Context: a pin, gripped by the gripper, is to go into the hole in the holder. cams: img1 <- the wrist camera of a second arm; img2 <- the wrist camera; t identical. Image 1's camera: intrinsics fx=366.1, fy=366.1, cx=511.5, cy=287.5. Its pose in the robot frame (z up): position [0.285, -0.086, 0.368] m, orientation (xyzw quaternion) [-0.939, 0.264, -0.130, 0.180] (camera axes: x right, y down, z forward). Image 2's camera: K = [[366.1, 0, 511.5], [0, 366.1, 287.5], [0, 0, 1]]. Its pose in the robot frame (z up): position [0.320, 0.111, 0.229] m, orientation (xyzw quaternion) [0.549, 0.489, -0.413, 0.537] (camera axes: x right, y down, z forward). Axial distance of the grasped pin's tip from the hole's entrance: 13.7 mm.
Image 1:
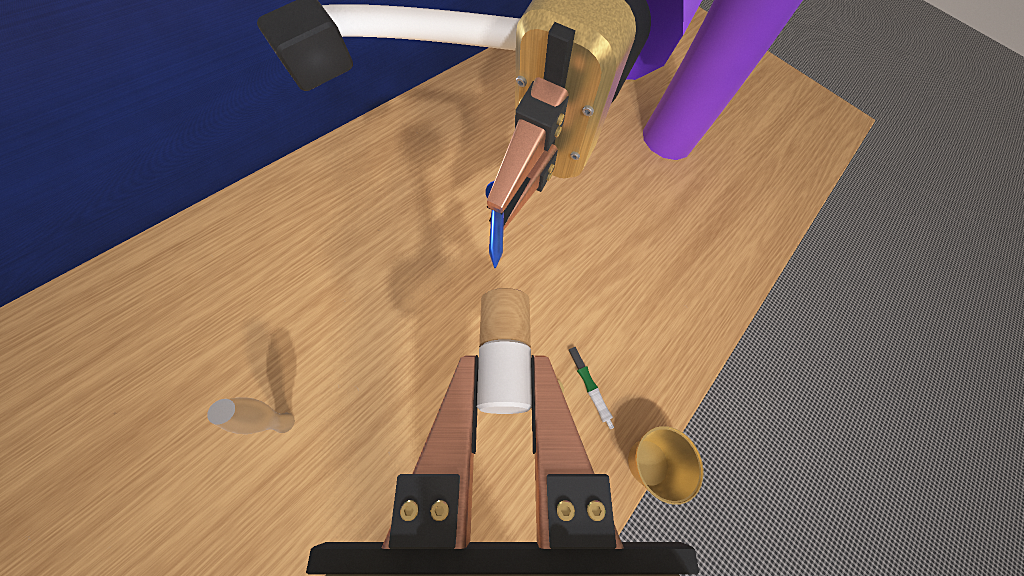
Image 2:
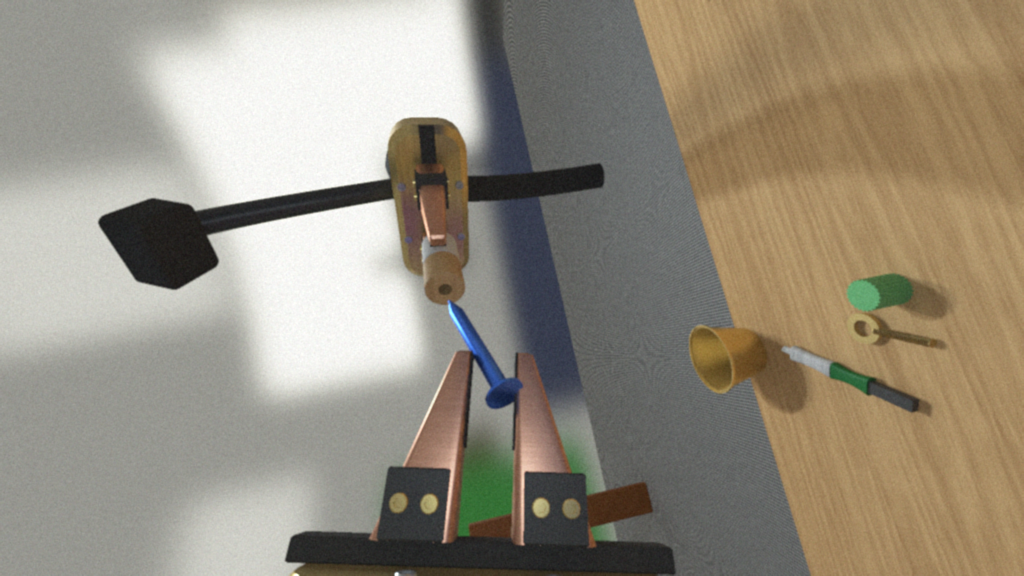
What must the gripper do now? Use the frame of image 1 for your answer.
Tilt the pin's back end 14.2° toward the camera, pivoting on its tip. Move the pin 4 mm right and 1 mm toward the camera. Then push it straight in.
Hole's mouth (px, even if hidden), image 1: (505, 298)
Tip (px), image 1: (495, 267)
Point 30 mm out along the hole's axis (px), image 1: (506, 231)
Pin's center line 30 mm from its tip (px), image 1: (497, 218)
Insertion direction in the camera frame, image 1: [0.00, 0.89, -0.45]
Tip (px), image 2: (449, 300)
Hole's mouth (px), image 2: (445, 289)
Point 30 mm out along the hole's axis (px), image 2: (451, 336)
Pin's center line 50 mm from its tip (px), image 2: (504, 392)
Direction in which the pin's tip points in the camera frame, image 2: [-0.46, -0.54, 0.71]
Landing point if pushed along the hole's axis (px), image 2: (446, 281)
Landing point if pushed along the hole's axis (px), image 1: (494, 299)
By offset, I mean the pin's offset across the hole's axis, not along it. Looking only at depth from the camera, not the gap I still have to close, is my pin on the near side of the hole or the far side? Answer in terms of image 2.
It's on the near side.
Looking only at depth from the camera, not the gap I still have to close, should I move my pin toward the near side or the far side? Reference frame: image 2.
Toward the far side.
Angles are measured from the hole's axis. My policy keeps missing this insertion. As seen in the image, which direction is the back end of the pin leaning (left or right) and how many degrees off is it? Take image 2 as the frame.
Right, 14.2 degrees
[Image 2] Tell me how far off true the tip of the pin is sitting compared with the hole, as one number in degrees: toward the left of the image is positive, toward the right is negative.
14.2°
